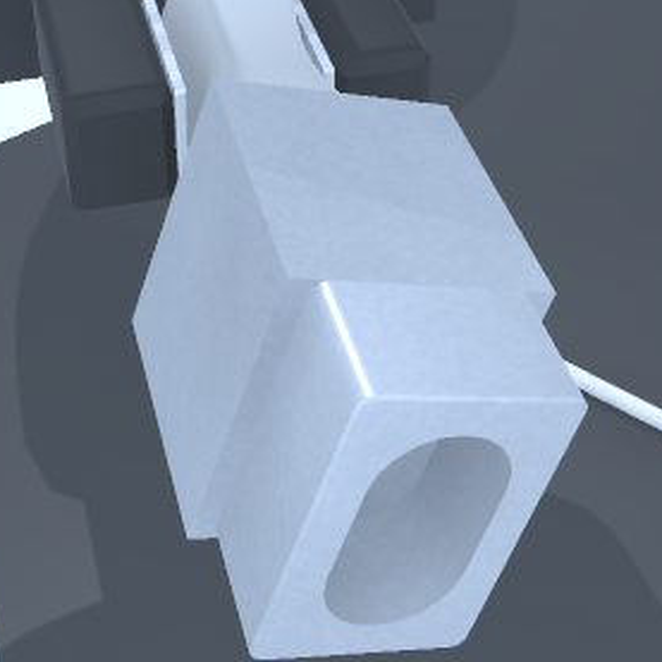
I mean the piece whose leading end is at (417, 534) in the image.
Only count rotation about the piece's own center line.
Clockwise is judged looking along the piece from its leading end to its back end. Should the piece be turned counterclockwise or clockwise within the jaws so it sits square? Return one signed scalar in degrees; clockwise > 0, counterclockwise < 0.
-18
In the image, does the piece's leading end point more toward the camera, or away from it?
Toward
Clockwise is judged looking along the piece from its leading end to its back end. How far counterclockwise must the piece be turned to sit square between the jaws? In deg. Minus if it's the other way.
18
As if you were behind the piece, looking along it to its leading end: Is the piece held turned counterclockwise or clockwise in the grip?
Counterclockwise
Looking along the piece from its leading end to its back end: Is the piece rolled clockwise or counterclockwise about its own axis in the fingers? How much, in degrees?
Clockwise, 18°
